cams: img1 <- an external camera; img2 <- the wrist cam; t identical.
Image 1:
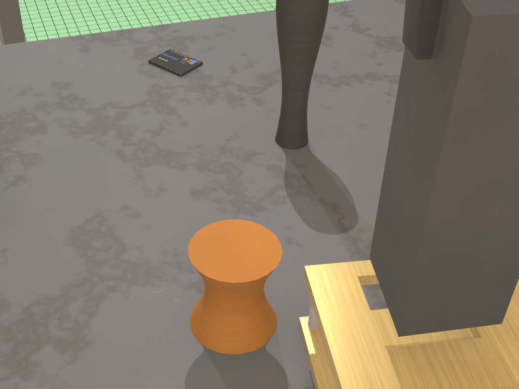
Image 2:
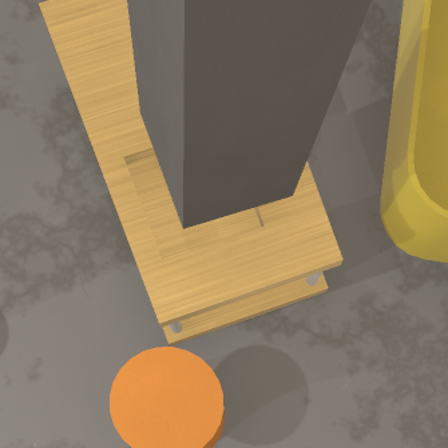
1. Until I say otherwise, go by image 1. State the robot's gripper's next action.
Tilt the held square piece's rear end 4.7° to the far side, pivoting on its tip. Move the held square piece 4 mm left and 9 mm to the far side. Then guide it straight in.
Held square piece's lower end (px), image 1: (433, 289)
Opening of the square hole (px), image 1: (417, 305)
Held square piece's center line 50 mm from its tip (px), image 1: (457, 195)
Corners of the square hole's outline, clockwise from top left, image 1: (357, 276), (446, 268), (482, 337), (384, 348)
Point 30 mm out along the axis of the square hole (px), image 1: (429, 252)
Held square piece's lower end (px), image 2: (218, 155)
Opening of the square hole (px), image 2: (194, 191)
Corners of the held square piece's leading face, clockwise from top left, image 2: (140, 112), (252, 82), (292, 196), (183, 229)
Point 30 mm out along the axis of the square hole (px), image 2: (189, 145)
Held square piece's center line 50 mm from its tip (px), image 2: (230, 46)
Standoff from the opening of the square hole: 19 mm
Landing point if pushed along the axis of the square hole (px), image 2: (219, 184)
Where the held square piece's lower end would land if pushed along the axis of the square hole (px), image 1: (424, 323)
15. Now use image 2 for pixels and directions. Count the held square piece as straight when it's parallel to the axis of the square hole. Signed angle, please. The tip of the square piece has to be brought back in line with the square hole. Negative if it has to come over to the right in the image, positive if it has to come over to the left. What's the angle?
-4.7°
